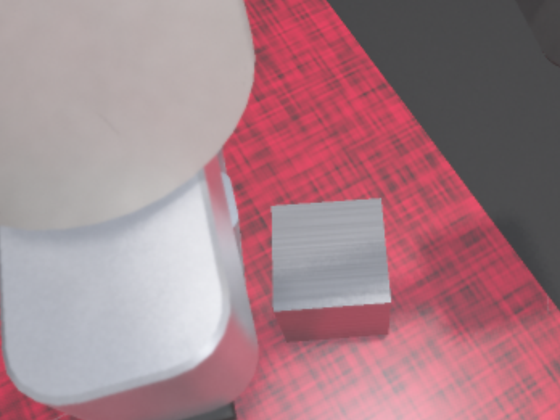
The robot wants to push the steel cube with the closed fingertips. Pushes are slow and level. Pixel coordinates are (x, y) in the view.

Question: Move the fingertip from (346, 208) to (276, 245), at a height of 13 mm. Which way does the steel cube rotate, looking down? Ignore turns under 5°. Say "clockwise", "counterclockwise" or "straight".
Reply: counterclockwise
